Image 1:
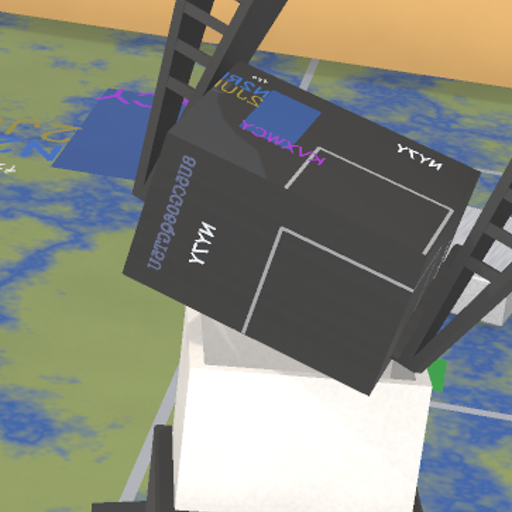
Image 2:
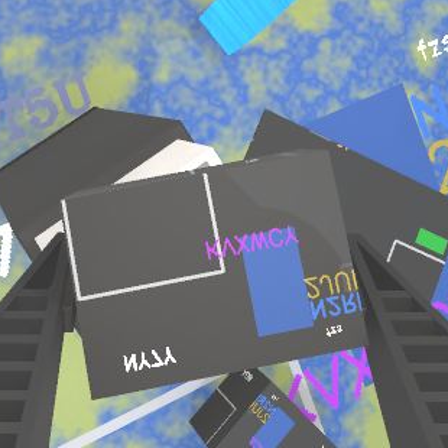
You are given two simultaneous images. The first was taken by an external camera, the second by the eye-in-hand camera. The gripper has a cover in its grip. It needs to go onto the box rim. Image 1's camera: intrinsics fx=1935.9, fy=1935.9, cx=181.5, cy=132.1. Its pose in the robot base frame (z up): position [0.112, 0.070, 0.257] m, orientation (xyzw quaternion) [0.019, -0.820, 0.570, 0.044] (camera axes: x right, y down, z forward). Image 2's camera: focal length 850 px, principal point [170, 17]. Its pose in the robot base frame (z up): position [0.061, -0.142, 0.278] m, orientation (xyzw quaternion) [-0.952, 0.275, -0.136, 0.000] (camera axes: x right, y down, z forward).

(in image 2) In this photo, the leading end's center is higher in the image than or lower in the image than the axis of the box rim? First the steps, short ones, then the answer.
Leading end at [204, 250], box rim at [167, 257]
Gap along the axis ≈ 7.6 mm
Pushed straight on, it lands at [191, 242]
Its miss has a component of 13.4 px up in the image
Scale that way ≈ 5.72 px/mm
Offset = 13.4 / 5.72 = 2.3 mm
Answer: Higher

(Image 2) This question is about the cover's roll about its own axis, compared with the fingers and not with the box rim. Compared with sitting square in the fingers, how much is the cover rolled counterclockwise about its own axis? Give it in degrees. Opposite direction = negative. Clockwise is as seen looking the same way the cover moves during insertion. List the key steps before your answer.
Across its leading end, its midline runs from [90, 272] to [316, 228]
Square in the fingers, that would run from [88, 249] to [319, 251]
So it's rolled about 11° counterclockwise
Answer: +11

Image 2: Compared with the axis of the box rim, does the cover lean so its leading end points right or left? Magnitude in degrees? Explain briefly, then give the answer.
Leading end at [204, 250]
20 mm back along its center line: [210, 267]
If it were straight, that would be at [244, 276]
The difference has a component of 32.1 px left
At about 6.46 px/mm, that's 32.1 / 6.46 = 5.0 mm
Its tail end leans asin(5.0 / 20) = 14° that way, so its leading end points right
Answer: 14° right

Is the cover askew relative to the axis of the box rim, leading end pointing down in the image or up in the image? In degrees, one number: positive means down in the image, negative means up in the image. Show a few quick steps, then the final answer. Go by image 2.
Leading end at [204, 250]
20 mm back along its center line: [210, 267]
If it were straight, that would be at [244, 276]
The difference has a component of 9.7 px up in the image
At about 6.93 px/mm, that's 9.7 / 6.93 = 1.4 mm
Its tail end leans asin(1.4 / 20) = 4° that way, so its leading end points down in the image
Answer: +4

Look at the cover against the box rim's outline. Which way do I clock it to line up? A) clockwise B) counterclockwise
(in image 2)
B
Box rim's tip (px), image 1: [305, 341]
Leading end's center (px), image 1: [276, 291]
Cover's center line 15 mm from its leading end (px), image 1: [307, 209]
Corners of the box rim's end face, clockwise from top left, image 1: [186, 298], [411, 316], [432, 386], [189, 368]
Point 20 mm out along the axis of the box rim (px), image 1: [321, 217]
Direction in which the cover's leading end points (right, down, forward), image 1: [-0.27, 0.82, 0.51]
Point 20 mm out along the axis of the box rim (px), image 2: [200, 282]
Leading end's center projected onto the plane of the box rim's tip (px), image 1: [271, 336]
